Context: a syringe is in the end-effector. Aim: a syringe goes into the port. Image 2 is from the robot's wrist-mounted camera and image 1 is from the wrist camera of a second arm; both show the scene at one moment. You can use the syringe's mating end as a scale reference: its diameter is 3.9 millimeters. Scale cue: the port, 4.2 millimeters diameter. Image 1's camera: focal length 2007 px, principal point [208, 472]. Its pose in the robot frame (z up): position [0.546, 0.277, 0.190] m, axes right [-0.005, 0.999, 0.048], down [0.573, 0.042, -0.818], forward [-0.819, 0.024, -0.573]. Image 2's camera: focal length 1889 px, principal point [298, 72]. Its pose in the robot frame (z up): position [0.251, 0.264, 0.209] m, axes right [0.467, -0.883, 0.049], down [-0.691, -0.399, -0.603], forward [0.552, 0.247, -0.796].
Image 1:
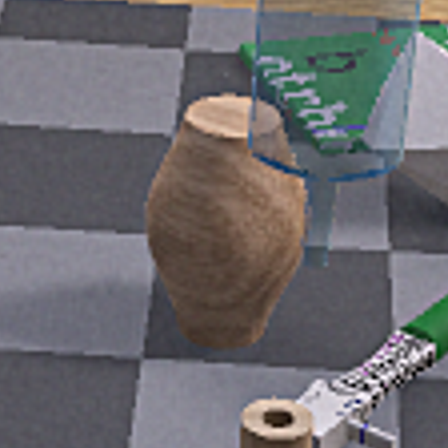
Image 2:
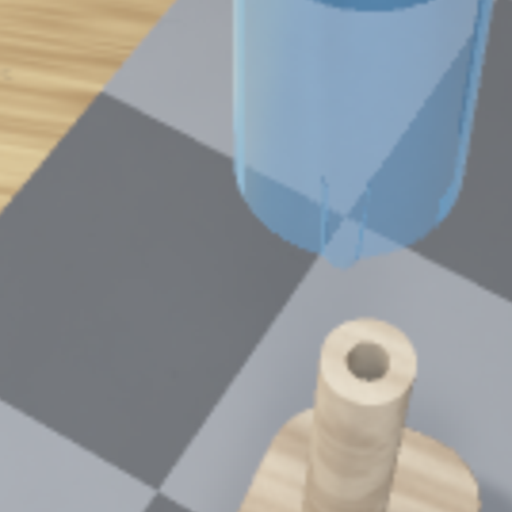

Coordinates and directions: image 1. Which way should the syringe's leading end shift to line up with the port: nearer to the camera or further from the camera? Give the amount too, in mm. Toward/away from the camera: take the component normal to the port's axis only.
nearer, 2.9 mm
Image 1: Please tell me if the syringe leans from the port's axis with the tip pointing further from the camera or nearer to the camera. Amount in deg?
nearer, 2°
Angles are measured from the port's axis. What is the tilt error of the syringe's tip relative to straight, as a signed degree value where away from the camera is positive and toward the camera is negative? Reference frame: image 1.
-2°
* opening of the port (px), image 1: [277, 418]
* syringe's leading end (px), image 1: [314, 263]
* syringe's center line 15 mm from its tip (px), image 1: [325, 147]
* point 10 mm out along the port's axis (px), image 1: [283, 350]
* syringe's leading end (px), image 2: [341, 252]
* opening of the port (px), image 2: [368, 361]
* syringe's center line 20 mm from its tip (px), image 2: [351, 122]
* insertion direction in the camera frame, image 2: [-0.05, 0.60, 0.80]
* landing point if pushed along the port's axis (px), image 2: [326, 368]
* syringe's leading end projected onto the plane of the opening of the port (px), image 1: [301, 407]
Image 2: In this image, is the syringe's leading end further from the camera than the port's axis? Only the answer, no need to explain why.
no
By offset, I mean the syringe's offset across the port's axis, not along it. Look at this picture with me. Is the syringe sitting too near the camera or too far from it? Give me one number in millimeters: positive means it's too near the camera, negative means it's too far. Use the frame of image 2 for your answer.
+1.5 mm
